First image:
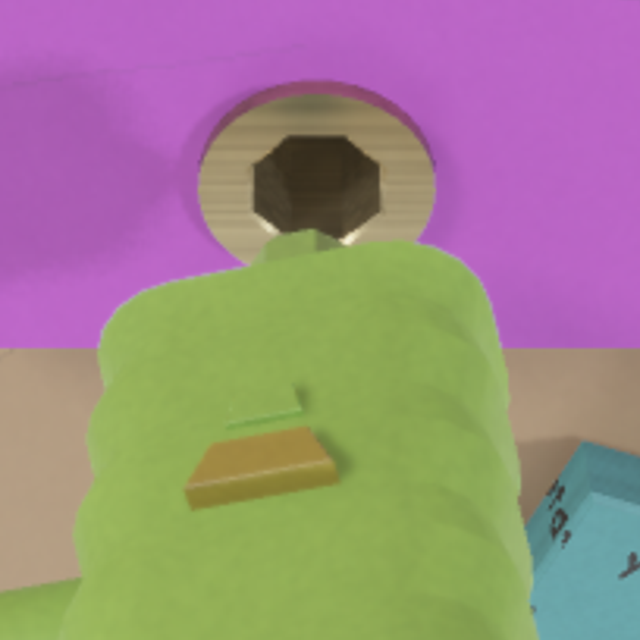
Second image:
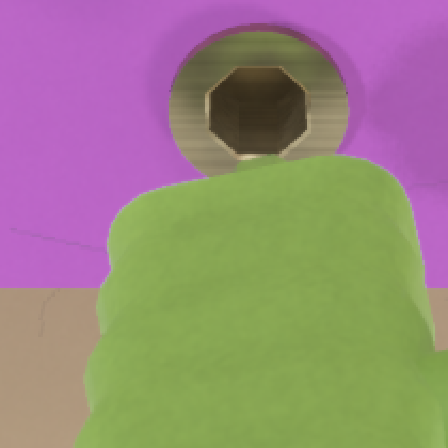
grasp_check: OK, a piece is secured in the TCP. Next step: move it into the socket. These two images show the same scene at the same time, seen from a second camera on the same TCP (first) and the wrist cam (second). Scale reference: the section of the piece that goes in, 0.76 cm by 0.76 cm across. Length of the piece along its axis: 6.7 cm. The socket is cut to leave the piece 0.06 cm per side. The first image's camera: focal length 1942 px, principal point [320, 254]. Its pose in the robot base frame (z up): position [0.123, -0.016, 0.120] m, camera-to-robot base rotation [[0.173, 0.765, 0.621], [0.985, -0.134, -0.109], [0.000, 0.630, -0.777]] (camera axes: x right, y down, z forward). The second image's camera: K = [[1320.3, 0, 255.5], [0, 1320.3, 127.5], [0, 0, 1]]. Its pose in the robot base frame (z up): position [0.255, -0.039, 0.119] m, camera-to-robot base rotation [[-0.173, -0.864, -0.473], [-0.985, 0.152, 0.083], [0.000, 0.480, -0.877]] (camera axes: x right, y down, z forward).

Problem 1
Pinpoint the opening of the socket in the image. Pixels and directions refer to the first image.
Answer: [316, 192]

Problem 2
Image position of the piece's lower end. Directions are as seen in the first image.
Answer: [305, 270]

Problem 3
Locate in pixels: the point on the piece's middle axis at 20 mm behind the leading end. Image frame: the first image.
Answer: [305, 489]

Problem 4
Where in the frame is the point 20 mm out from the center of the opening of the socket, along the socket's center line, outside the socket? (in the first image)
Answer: [316, 396]

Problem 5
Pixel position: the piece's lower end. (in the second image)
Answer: [266, 186]

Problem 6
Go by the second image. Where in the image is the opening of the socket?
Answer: [258, 113]

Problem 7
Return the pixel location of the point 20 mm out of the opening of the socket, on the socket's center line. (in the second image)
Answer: [258, 238]

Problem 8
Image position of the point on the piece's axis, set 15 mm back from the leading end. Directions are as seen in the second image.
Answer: [267, 302]

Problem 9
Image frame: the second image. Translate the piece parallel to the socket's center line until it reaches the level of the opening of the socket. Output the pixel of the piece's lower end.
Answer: [266, 128]

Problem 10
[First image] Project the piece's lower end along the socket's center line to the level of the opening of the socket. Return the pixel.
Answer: [306, 174]

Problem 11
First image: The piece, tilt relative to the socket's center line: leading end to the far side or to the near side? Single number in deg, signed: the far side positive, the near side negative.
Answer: 3

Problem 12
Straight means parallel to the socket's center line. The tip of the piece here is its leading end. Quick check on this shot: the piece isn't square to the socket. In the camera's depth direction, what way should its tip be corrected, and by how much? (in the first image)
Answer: Toward the camera, 3°

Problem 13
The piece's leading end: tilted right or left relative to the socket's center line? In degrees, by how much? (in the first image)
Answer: 0 degrees

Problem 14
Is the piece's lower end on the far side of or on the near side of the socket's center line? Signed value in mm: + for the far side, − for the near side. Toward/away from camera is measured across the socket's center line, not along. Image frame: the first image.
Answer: -1

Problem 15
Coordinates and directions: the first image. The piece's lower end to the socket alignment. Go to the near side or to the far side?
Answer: Far side
